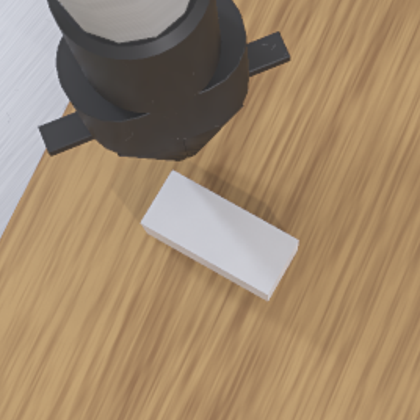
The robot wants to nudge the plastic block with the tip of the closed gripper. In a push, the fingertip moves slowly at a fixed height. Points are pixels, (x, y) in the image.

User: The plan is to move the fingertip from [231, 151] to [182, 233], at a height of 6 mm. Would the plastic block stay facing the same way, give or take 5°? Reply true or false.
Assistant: false
